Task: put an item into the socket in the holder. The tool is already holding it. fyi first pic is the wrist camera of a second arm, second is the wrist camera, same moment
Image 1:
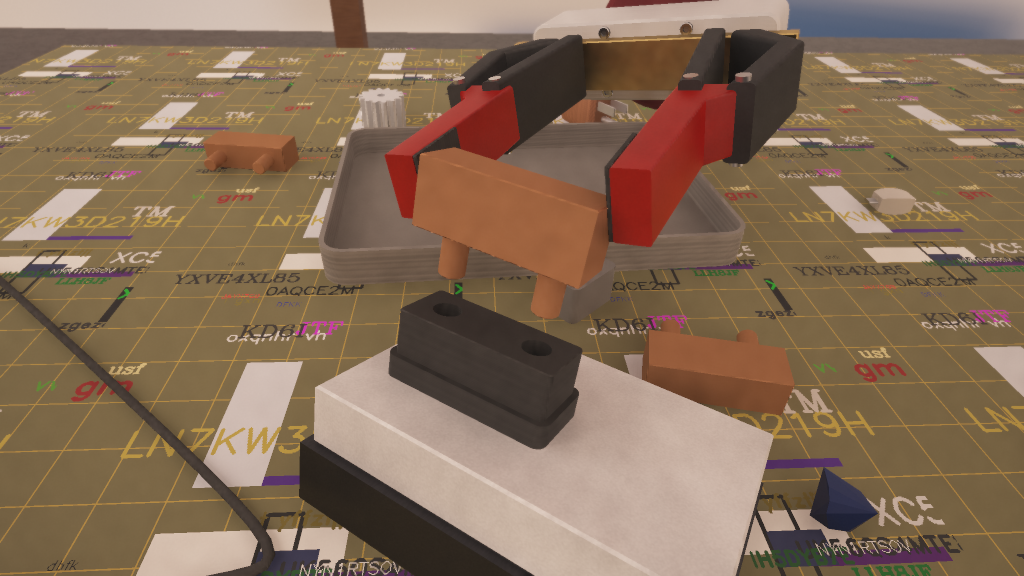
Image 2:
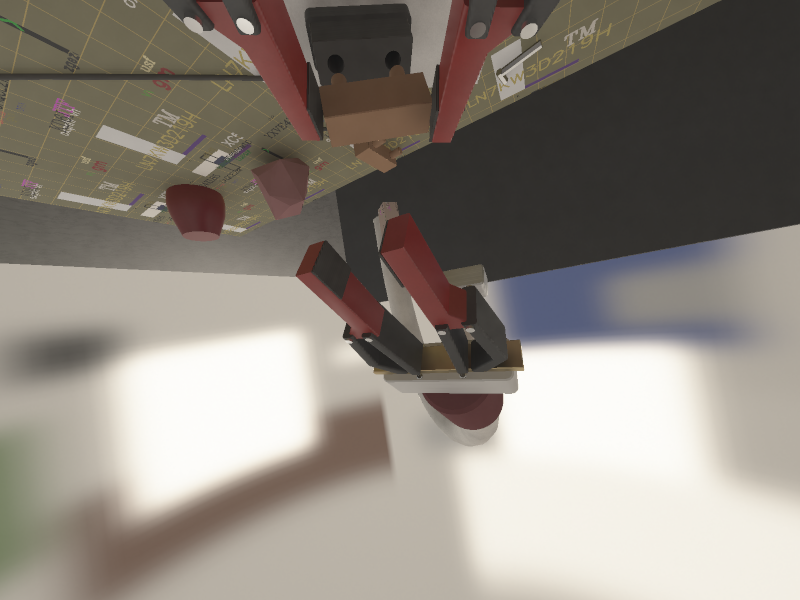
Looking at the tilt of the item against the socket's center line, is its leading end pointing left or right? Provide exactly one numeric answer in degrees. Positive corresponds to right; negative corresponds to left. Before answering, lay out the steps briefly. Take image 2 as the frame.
Leading end at (367, 76)
30 mm back along its center line: (378, 118)
If it were straight, that would be at (376, 117)
The difference has a component of 1.9 px right
At about 1.97 px/mm, that's 1.9 / 1.97 = 1.0 mm
Its tail end leans asin(1.0 / 30) = 2° that way, so its leading end points left
Answer: -2

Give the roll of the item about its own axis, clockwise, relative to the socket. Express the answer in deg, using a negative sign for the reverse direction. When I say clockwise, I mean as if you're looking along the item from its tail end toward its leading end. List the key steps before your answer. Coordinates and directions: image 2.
Across its leading end, its midline runs from (331, 82) to (403, 72)
Matched to the socket, that would run from (331, 80) to (403, 73)
So it's rolled about 2° counterclockwise
Answer: -2
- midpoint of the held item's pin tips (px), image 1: (496, 292)
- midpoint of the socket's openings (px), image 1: (490, 328)
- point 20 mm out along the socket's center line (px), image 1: (500, 266)
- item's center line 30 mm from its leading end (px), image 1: (515, 194)
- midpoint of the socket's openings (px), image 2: (364, 62)
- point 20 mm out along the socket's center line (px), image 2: (369, 87)
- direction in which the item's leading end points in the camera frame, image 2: [-0.21, -0.94, 0.27]
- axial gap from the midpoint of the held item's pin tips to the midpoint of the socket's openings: 11.7 mm
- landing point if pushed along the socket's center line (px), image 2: (364, 62)
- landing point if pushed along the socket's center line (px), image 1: (490, 328)

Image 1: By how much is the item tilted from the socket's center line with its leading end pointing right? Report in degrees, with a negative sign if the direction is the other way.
-1

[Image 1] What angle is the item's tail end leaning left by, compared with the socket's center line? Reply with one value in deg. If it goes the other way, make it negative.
-1

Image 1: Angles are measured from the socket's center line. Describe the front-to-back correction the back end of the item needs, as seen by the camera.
Leaning away from the camera
